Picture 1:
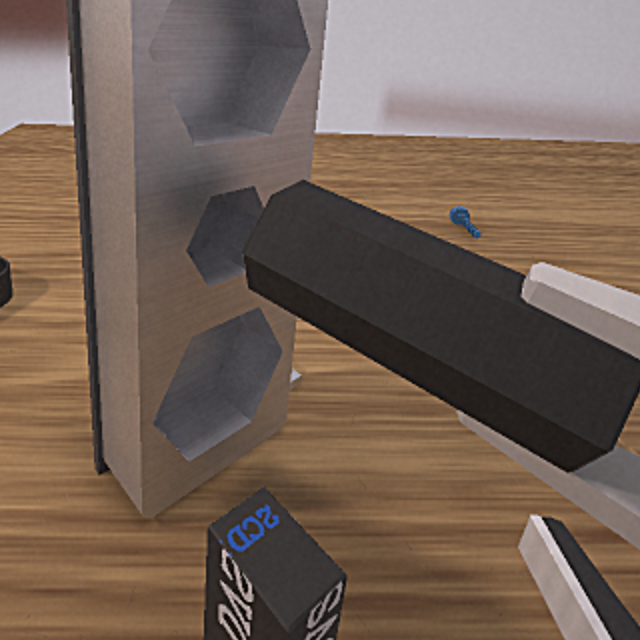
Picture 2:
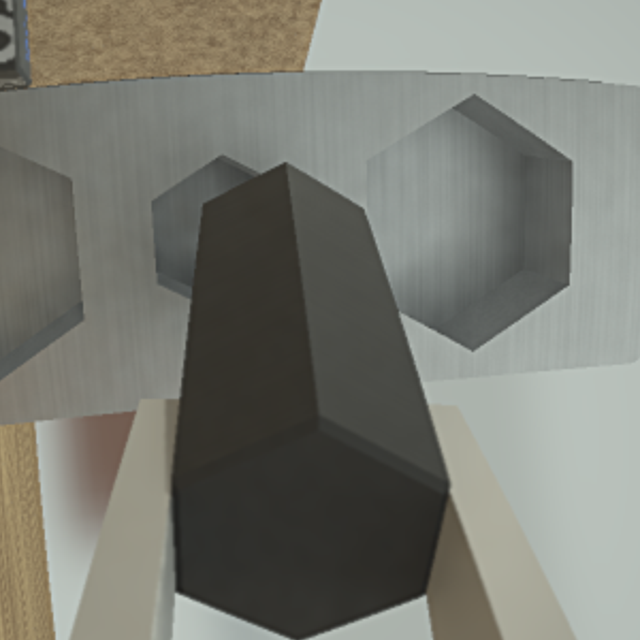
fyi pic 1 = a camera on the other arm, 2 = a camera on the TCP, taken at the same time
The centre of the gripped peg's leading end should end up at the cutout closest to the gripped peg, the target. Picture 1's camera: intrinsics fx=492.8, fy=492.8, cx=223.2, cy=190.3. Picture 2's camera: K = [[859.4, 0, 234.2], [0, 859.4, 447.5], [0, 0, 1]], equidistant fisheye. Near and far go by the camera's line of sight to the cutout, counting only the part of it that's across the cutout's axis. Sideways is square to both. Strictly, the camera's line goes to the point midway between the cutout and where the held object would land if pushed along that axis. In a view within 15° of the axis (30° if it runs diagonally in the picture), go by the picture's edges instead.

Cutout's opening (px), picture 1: (231, 236)
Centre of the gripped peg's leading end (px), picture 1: (272, 232)
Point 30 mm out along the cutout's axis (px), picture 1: (290, 266)
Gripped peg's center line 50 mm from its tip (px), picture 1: (417, 304)
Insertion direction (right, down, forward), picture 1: [-0.64, -0.27, 0.72]
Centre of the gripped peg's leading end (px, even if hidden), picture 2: (281, 245)
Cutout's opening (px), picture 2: (226, 237)
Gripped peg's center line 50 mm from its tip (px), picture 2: (292, 358)
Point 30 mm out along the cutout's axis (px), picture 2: (249, 253)
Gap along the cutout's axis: 21 mm
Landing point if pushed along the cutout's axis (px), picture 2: (262, 235)
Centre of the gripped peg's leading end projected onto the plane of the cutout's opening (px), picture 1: (232, 213)
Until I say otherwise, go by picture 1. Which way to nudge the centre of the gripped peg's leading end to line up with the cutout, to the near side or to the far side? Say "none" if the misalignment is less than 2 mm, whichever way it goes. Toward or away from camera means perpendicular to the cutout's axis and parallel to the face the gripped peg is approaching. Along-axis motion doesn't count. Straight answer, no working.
Far side
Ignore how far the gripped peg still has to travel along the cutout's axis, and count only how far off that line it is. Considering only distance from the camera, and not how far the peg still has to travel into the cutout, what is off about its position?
It is too close to the camera
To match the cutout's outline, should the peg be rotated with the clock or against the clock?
against
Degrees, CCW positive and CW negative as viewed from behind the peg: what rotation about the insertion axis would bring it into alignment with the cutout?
2°
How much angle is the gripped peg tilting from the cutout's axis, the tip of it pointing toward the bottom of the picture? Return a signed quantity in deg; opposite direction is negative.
-1
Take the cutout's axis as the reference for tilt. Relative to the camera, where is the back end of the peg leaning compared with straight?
Away from the camera
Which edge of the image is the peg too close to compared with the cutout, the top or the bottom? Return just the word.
top
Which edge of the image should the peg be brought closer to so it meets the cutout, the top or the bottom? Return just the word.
bottom
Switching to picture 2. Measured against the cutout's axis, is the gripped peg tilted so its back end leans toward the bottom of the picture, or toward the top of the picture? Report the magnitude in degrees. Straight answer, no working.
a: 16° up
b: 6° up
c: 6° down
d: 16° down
d
